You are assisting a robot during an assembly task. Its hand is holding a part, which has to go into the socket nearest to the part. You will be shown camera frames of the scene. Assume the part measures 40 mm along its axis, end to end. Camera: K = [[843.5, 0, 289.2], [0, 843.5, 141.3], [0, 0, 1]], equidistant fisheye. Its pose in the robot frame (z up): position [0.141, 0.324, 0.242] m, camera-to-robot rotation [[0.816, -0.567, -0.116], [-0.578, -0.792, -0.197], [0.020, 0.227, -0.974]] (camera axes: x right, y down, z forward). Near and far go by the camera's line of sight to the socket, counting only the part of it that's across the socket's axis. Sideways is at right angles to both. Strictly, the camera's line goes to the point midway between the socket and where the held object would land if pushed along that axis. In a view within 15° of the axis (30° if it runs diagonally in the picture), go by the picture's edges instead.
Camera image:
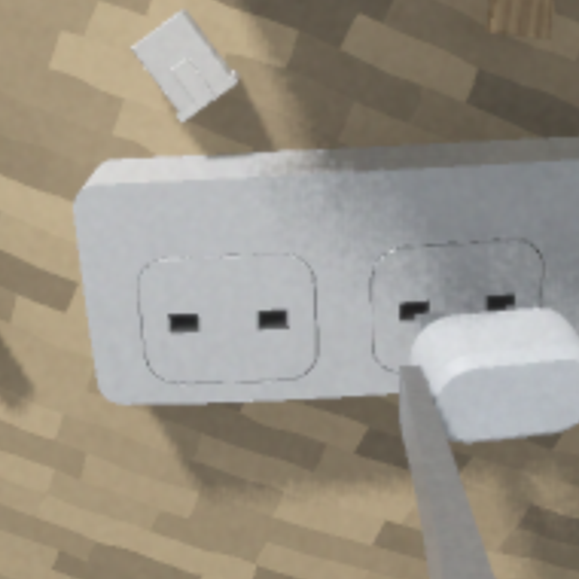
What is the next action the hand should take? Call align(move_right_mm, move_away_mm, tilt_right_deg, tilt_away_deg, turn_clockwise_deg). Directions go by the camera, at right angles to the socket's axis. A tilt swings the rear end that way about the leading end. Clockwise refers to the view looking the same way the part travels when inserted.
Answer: align(-2.5, 0.7, 0, 0, 0)
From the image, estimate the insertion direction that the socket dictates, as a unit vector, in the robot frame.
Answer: [0.00, 0.00, -1.00]
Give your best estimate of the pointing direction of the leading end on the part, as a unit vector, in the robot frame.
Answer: [0.00, 0.00, -1.00]
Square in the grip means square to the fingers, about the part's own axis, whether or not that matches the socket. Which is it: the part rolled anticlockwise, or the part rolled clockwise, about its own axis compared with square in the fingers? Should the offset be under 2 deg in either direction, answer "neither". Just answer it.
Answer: neither
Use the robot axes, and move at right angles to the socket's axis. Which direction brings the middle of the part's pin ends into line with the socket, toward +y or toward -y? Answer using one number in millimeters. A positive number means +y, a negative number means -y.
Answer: -0.4
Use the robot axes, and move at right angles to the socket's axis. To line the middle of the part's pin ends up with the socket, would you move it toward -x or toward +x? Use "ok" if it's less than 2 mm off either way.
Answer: -x
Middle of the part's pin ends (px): (473, 316)
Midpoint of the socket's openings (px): (458, 308)
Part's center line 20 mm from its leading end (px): (493, 354)
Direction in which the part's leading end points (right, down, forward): [-0.02, -0.23, 0.97]
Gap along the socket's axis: 8.9 mm
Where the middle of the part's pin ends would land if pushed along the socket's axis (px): (465, 301)
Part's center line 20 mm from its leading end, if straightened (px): (493, 354)
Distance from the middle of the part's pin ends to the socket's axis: 2.6 mm
